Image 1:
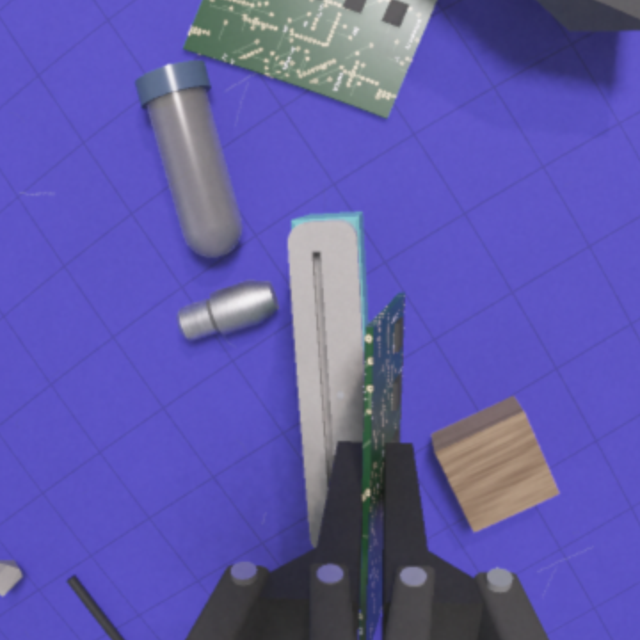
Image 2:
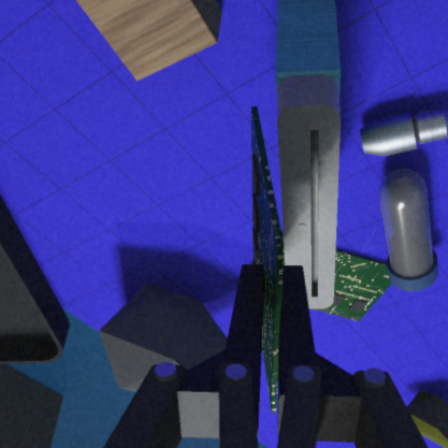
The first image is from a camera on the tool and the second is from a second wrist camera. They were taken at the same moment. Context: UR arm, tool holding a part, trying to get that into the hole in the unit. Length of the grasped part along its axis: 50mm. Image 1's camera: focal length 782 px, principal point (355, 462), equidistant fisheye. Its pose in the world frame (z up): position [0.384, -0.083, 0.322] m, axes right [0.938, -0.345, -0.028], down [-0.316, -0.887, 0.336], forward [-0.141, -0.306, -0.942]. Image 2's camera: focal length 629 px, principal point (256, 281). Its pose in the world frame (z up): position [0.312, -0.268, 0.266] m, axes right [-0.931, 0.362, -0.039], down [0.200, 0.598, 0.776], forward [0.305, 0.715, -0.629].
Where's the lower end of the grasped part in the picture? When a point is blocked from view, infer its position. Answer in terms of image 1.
(397, 435)

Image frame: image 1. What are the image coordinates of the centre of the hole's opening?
(325, 395)

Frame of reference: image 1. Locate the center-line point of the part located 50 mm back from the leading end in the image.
(365, 510)

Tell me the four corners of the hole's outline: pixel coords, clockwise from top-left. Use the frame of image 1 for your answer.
(312, 255), (321, 254), (338, 524), (330, 524)

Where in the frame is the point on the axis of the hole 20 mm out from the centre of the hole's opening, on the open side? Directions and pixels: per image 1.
(320, 417)

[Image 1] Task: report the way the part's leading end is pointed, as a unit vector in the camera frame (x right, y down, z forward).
[0.18, -0.34, 0.92]

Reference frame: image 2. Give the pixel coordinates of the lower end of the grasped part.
(254, 209)

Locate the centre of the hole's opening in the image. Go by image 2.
(314, 225)

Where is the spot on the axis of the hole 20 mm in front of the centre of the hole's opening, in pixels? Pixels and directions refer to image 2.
(315, 273)

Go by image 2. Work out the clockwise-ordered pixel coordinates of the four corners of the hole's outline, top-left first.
(310, 132), (318, 132), (317, 295), (311, 295)

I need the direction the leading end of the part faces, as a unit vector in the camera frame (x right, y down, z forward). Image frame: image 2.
[-0.11, -0.76, 0.63]

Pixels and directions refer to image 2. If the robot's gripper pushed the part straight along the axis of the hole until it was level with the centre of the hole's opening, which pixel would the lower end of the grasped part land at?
(255, 202)

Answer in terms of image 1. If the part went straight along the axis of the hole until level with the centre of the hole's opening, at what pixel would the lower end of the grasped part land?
(397, 431)

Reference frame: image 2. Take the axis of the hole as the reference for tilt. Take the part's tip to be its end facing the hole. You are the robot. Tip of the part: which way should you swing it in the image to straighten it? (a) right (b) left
a

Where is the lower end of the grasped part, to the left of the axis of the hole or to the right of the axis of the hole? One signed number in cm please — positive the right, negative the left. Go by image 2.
-1.90

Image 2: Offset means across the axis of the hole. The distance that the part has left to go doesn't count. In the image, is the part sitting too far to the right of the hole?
No

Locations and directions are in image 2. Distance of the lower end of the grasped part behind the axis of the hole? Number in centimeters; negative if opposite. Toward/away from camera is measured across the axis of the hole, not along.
-0.99

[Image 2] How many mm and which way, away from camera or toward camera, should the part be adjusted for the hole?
9.9 mm away from the camera.

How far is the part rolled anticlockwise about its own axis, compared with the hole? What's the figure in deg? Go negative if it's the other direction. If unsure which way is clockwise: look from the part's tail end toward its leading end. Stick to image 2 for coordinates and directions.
-4.0

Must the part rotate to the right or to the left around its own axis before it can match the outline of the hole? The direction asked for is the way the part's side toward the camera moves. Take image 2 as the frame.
Left

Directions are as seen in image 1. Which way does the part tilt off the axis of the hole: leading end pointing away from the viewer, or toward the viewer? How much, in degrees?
Toward, 1.1 deg
